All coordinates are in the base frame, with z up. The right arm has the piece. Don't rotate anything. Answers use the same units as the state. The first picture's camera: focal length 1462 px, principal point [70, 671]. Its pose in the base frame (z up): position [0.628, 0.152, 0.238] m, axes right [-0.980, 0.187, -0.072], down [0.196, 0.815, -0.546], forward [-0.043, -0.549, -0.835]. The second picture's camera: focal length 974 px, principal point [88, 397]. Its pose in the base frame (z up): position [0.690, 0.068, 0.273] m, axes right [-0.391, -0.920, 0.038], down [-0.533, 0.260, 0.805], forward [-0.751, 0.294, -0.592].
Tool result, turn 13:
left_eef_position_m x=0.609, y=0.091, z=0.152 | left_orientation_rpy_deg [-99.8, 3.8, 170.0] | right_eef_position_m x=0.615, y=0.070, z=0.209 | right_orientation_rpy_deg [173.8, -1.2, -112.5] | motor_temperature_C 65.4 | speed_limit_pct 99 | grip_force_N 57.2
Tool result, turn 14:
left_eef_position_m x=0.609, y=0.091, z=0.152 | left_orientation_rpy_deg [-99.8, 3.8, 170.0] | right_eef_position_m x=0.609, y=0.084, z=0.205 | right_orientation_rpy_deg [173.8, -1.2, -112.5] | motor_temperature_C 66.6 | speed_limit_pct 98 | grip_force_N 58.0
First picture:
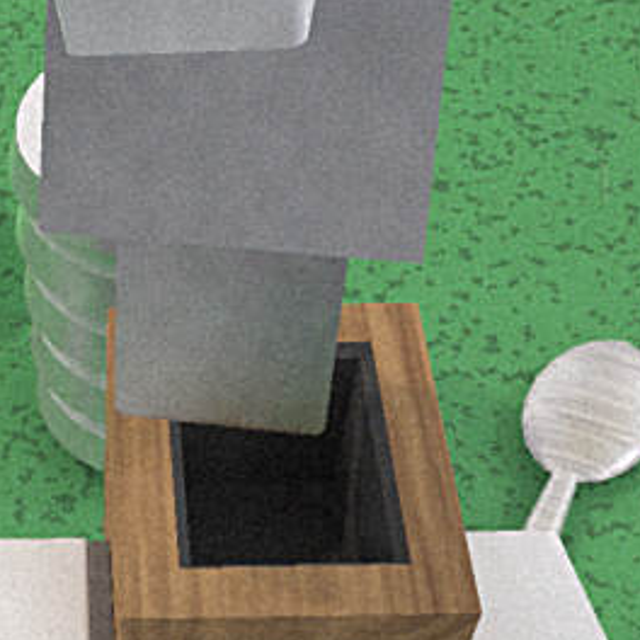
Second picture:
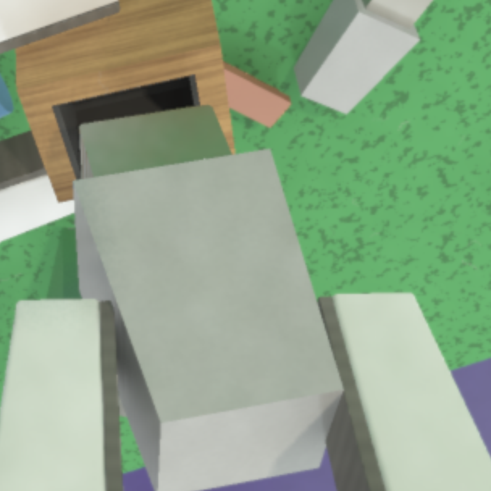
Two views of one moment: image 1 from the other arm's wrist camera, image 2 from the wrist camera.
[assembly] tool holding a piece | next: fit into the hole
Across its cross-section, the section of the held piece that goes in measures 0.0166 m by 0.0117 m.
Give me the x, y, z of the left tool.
x=0.609, y=0.091, z=0.152

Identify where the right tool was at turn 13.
x=0.615, y=0.070, z=0.209

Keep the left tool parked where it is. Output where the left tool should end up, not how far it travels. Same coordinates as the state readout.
x=0.609, y=0.091, z=0.152
